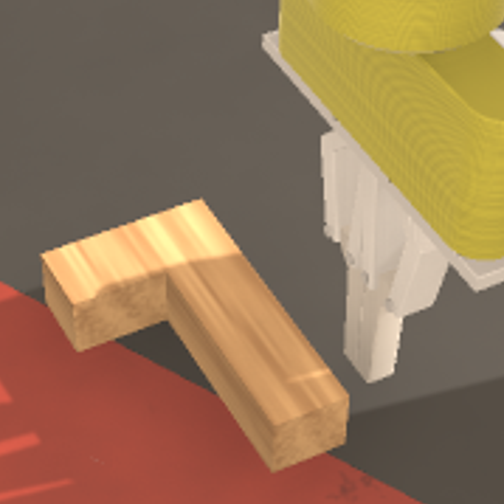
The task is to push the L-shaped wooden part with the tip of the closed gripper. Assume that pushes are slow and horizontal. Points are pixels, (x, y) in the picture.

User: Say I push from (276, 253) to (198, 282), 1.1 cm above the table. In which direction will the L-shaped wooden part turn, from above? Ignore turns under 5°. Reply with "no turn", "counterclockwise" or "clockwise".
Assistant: counterclockwise
